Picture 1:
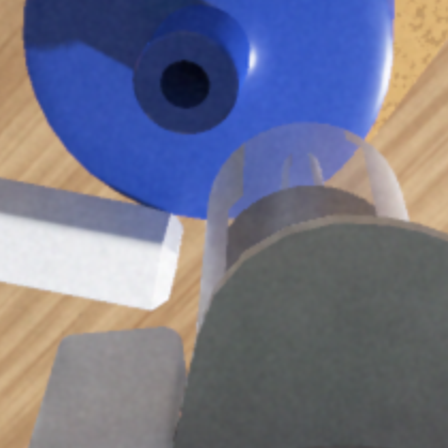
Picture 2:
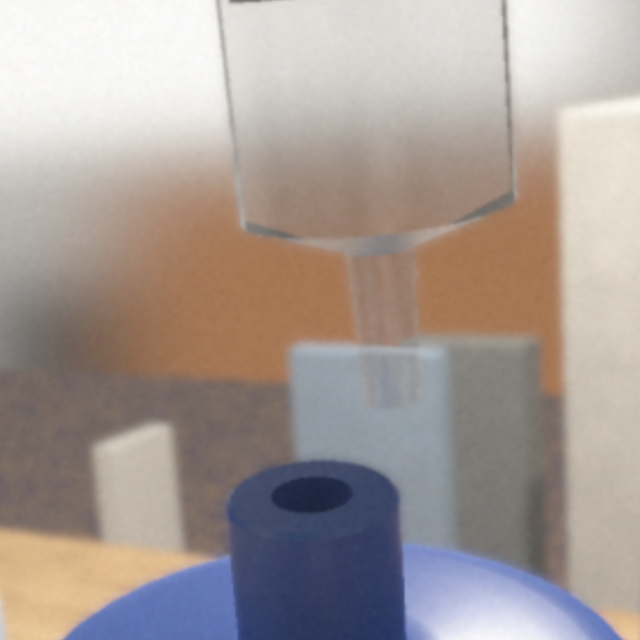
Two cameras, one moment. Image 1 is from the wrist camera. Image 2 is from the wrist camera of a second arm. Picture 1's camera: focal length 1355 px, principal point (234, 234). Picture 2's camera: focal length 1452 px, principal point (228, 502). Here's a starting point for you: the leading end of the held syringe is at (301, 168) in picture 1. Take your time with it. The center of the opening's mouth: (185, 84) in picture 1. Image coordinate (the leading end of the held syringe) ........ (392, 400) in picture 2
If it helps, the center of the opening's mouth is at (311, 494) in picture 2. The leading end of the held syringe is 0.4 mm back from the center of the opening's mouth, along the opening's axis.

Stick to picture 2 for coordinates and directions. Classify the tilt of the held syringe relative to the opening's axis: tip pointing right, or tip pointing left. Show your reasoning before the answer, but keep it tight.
Tip at (392, 400)
20 mm back along its center line: (372, 149)
If it were straight, that would be at (382, 152)
The difference has a component of 9.4 px left
At about 13.36 px/mm, that's 9.4 / 13.36 = 0.7 mm
Its back end leans asin(0.7 / 20) = 2° that way, so its tip points right
Final answer: Right
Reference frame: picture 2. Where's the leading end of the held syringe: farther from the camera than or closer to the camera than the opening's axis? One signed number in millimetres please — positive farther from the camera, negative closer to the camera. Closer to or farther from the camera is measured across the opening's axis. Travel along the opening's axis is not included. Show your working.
Picture 2: tip at (392, 400), opening at (311, 494)
Picture 1: tip at (301, 168), opening at (185, 84)
Let g be the gap along the axis, d the offset away from picture 2's camera, and s the offset to the right in picture 2
s ≈ 6.5 mm
In picture 2 it looks 7.1 mm out along the axis: 0.9 g + 0.44 d - 0.02 s = 7.1
In picture 1 it looks 16.8 mm across the axis (right is positive): 0.97 d + 0.26 s = 16.8
Solving: g = 0.4 mm, d = 15.6 mm
Final answer: 15.6
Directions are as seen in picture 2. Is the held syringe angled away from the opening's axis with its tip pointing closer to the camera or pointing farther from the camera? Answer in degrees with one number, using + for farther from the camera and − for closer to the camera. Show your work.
Tip at (392, 400)
20 mm back along its center line: (372, 149)
If it were straight, that would be at (382, 152)
The difference has a component of 6.1 px farther from the camera
At about 3.11 px/mm, that's 6.1 / 3.11 = 2.0 mm
Its back end leans asin(2.0 / 20) = 6° that way, so its tip points closer to the camera
Final answer: -6
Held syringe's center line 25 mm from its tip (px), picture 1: (308, 250)
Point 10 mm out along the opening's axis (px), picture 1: (171, 110)
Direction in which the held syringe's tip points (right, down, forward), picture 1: [0.02, -0.38, 0.92]
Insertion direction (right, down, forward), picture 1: [0.12, -0.39, 0.91]
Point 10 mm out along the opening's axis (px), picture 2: (302, 364)
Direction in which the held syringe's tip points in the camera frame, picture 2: [0.12, 0.93, 0.35]
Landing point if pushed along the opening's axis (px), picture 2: (393, 404)
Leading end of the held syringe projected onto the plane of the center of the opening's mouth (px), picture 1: (301, 167)
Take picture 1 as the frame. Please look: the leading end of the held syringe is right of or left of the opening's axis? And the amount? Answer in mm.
16.2 mm right
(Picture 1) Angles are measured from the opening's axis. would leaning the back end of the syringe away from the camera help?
yes
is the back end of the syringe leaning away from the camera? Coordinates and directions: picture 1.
no
